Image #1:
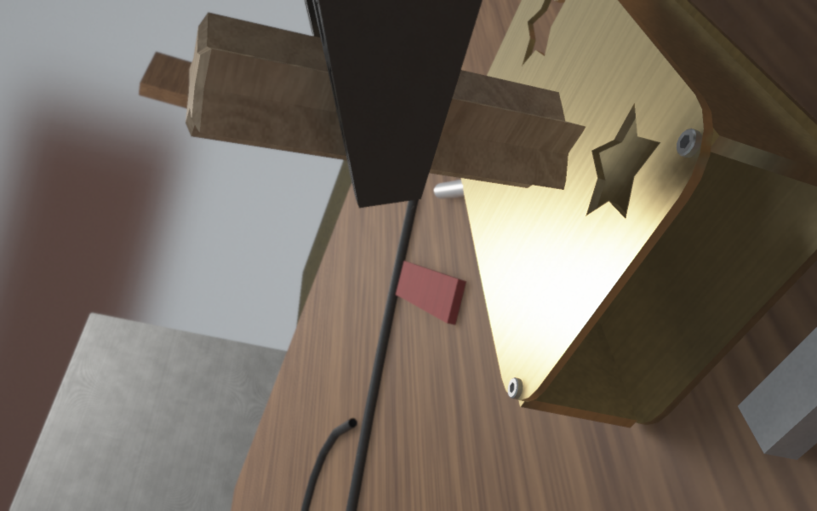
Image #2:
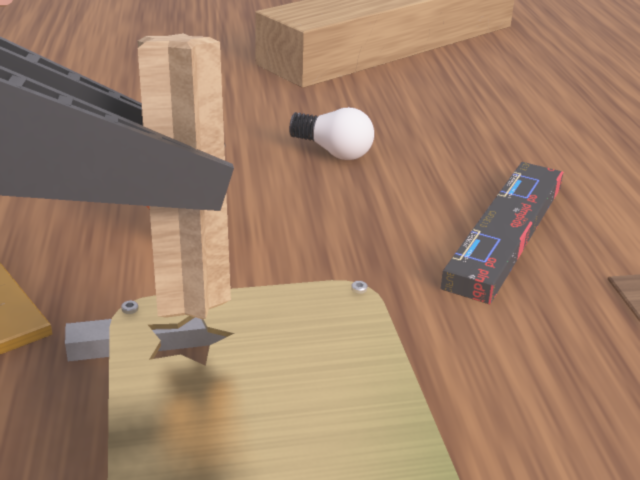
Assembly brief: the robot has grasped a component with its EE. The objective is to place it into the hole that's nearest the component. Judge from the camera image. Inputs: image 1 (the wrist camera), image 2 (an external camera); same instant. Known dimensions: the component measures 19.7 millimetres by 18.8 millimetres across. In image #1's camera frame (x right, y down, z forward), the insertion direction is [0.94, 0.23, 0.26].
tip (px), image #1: [556, 146]
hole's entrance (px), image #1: [617, 166]
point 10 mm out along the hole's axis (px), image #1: [572, 152]
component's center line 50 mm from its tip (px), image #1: [307, 100]
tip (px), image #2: [190, 307]
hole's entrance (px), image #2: [187, 337]
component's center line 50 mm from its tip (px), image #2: [179, 115]
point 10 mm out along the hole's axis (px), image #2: [185, 307]
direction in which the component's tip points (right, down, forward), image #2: [0.00, 0.94, 0.35]
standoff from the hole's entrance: 12 mm
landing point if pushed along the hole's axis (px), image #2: [192, 344]
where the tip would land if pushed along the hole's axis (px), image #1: [610, 163]

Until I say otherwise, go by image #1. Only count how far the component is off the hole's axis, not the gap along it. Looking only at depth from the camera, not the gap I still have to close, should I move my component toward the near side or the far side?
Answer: Toward the near side.

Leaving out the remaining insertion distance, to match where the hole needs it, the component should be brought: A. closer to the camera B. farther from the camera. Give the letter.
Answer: A

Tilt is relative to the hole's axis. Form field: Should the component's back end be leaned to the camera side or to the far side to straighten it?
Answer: The back end should be leaned 11° to the far side.

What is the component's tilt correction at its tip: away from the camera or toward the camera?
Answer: The tip needs 11° toward the camera.

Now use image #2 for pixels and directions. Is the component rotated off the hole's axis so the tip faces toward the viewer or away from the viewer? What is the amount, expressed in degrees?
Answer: toward, 12°

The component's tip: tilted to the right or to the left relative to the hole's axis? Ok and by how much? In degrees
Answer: 0°

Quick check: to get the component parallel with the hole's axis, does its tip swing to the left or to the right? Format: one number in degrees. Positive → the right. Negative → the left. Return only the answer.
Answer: 0
